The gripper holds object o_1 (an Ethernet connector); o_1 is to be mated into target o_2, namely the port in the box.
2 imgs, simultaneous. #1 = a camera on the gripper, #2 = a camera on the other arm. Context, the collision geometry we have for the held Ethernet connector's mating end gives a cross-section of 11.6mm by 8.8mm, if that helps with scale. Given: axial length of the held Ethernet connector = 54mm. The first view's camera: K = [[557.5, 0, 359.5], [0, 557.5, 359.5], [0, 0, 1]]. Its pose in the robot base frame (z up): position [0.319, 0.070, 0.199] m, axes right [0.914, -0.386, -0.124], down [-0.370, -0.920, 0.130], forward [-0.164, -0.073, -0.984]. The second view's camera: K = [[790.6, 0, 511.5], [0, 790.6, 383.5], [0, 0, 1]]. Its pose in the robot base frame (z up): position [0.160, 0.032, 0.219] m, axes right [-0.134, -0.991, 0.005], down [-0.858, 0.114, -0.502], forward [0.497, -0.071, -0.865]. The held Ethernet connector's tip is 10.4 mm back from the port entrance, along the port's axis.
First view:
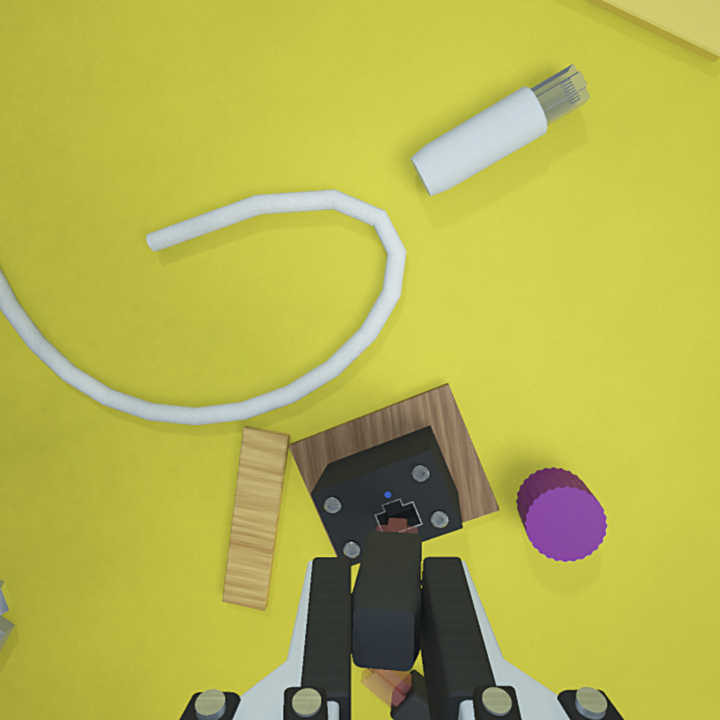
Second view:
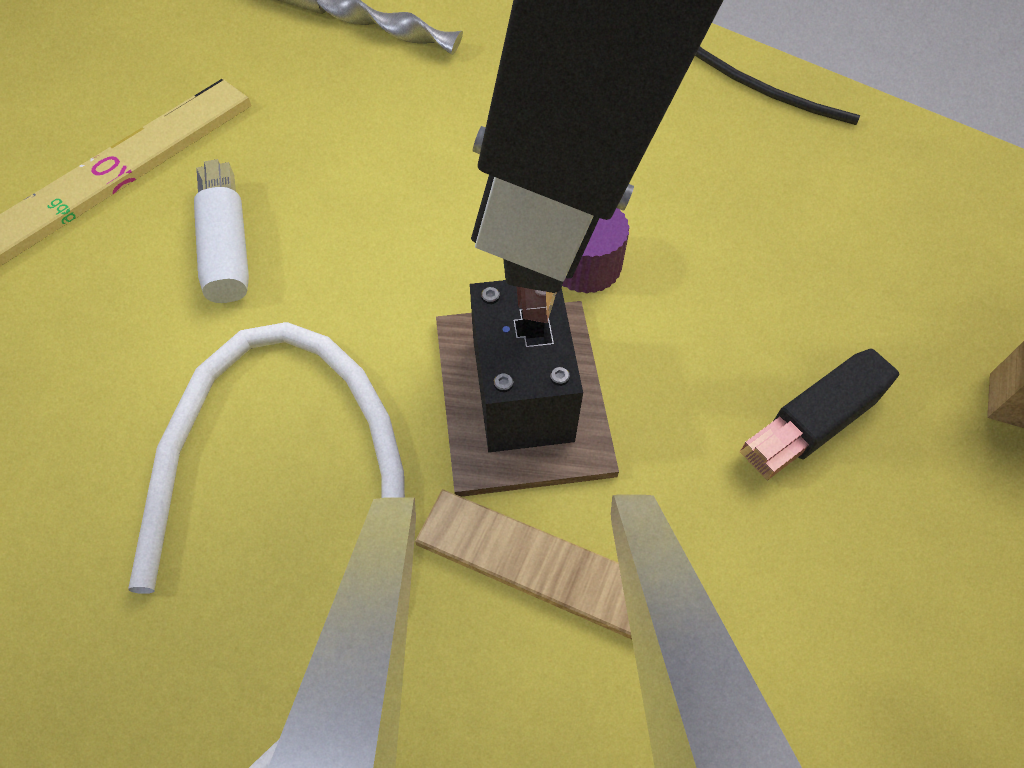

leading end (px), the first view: (397, 536)
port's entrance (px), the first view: (398, 519)
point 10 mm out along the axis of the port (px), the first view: (396, 533)
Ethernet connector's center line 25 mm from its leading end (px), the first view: (392, 574)
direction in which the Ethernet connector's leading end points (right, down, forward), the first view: [0.12, -0.06, 0.99]
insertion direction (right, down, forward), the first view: [0.12, -0.13, 0.98]
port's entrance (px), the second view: (536, 326)
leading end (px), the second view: (540, 304)
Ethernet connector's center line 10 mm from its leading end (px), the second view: (539, 281)
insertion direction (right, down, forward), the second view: [0.00, 0.50, 0.87]
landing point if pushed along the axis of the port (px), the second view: (539, 326)
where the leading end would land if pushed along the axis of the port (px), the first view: (399, 521)
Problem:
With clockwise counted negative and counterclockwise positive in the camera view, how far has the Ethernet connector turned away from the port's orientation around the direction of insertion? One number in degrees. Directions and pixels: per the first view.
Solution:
-23°
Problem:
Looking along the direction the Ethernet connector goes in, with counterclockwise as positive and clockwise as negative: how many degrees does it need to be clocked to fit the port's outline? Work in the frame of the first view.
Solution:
23°
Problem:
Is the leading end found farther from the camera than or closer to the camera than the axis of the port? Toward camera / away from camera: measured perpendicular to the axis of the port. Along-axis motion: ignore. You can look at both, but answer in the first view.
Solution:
farther
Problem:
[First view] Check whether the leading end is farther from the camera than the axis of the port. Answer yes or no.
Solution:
yes
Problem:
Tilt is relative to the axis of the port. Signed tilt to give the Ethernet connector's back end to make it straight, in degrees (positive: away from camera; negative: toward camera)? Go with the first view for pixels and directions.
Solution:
+4°
